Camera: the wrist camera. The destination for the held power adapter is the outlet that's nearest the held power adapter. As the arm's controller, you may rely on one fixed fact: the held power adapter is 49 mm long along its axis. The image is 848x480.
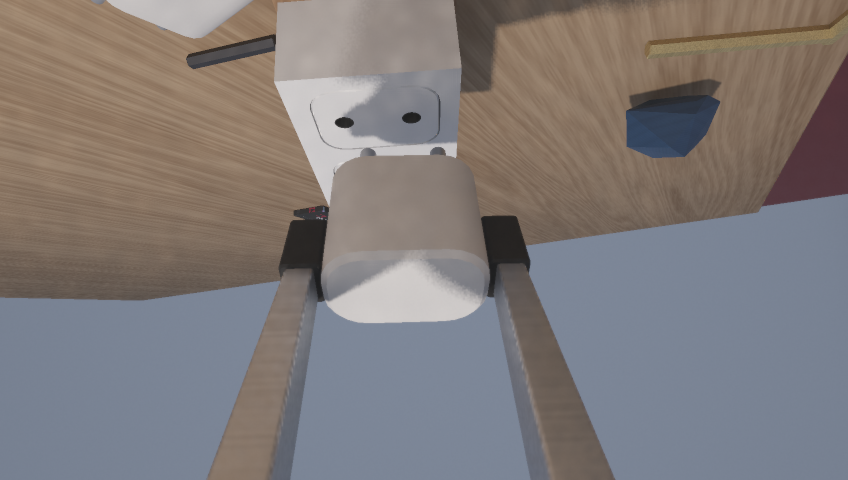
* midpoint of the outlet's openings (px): (377,120)
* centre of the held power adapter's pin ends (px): (403,152)
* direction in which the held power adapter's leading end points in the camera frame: [-0.04, -0.72, 0.69]
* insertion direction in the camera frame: [-0.07, -0.92, 0.37]
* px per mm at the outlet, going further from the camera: 2.1
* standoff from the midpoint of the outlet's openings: 1.1 cm
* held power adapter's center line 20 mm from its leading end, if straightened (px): (407,219)
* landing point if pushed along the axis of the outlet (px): (400,118)
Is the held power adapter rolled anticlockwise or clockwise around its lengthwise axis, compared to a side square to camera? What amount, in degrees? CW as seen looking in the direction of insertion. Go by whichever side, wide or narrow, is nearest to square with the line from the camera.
0 deg
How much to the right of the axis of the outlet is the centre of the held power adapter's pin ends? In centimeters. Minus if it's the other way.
0.6
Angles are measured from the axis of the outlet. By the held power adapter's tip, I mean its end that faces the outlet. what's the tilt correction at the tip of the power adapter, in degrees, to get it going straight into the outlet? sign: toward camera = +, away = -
+22°
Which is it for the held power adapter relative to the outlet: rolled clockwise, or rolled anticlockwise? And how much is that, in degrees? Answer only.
3 deg clockwise
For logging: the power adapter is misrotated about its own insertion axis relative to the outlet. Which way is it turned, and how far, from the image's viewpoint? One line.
clockwise 3 degrees
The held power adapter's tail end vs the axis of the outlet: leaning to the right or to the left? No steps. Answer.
left
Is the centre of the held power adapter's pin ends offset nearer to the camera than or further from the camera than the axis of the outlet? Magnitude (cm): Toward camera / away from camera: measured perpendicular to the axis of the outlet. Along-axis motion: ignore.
0.1 cm nearer
